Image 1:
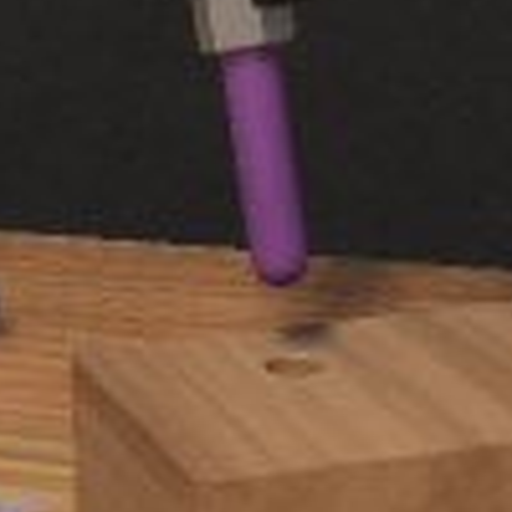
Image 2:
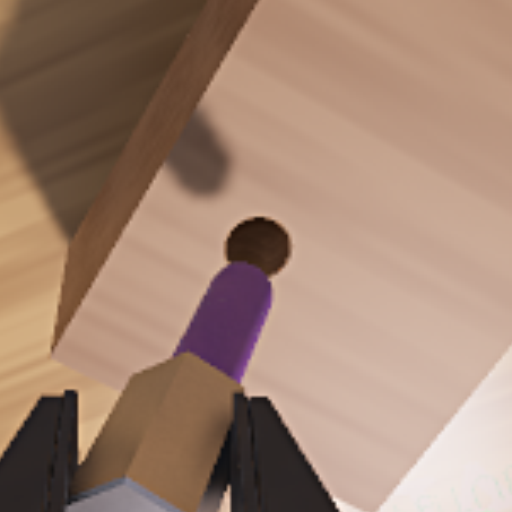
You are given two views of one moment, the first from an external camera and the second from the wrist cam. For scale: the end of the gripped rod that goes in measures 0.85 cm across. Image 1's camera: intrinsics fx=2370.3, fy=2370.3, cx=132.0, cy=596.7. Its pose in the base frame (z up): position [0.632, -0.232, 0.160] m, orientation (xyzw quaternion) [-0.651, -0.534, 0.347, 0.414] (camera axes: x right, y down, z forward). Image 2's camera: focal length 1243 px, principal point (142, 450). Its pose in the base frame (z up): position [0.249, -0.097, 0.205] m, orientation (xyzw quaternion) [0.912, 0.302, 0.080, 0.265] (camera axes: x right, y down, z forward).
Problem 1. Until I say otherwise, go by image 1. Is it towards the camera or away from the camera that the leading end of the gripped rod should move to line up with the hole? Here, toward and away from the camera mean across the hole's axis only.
Towards

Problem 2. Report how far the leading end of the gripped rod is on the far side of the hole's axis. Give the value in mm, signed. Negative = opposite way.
1.5

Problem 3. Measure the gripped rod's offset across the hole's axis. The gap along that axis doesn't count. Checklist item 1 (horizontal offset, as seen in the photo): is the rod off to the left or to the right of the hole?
Left

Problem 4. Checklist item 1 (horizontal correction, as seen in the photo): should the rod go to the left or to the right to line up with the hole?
Right

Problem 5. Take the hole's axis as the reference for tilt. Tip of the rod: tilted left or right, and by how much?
Right by 10°

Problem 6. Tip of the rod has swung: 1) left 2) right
2

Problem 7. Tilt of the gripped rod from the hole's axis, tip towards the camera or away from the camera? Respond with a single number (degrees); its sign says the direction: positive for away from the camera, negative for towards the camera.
-10

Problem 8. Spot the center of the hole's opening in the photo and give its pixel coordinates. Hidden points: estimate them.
(294, 365)

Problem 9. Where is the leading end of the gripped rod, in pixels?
(284, 286)

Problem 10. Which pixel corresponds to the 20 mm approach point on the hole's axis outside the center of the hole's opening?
(296, 237)

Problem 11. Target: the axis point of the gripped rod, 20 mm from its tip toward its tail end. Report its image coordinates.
(264, 153)

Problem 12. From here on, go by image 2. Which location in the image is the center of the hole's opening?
(257, 248)

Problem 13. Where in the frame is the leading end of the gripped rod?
(246, 283)

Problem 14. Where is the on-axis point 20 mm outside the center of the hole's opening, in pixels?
(267, 310)

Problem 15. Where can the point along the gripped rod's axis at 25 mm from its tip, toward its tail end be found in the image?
(208, 365)

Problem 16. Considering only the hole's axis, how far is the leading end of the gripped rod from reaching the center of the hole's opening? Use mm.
11.9 mm

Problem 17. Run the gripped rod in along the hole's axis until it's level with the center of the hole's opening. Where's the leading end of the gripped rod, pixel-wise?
(241, 248)

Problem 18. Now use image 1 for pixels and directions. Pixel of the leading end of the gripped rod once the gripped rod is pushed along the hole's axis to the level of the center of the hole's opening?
(282, 361)

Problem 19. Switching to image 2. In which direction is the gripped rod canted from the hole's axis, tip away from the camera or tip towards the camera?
Away

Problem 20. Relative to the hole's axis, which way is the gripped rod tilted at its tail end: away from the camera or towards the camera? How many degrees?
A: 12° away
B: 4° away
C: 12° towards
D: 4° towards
D
